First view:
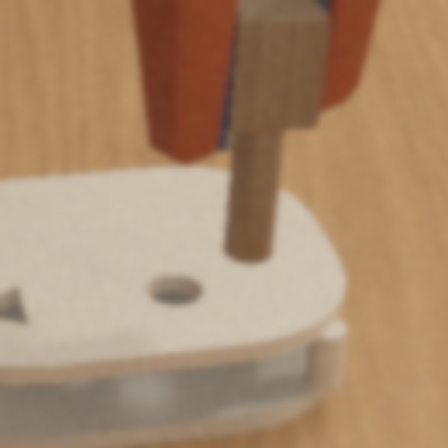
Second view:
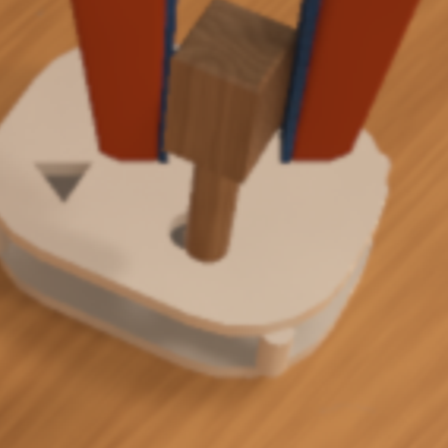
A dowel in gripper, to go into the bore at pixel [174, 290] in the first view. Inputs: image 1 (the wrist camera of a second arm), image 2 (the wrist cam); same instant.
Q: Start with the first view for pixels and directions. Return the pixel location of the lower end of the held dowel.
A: [247, 251]
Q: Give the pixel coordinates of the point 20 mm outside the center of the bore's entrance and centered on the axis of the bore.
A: [181, 160]
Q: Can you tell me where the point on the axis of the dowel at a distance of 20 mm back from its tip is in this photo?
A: [261, 112]
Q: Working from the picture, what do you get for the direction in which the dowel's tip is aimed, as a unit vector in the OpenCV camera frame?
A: [-0.07, 0.90, 0.43]
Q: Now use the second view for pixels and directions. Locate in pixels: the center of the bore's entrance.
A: [193, 231]
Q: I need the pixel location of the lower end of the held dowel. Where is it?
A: [206, 244]
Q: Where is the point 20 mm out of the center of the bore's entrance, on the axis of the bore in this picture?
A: [202, 134]
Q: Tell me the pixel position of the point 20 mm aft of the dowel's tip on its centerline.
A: [222, 140]
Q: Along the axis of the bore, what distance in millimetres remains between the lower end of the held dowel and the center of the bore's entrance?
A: 12 mm
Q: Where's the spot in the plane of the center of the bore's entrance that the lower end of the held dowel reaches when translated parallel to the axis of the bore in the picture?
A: [201, 295]
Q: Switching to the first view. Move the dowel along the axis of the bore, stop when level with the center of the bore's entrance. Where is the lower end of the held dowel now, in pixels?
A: [242, 327]
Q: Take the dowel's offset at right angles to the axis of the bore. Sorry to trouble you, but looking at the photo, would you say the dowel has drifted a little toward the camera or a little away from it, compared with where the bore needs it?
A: toward
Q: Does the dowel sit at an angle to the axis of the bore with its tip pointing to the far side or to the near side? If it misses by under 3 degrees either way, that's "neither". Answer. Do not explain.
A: neither
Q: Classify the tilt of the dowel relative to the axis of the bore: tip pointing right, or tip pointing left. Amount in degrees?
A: 1 degree left
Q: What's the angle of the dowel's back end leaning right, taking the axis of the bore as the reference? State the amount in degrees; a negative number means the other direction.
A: +1
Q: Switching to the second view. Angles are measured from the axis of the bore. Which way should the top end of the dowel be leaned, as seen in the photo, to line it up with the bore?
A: Left
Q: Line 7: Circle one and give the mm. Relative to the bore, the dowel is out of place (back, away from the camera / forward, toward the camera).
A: Forward, toward the camera, 12 mm
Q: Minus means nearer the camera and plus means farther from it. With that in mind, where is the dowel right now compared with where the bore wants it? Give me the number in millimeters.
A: -12 mm
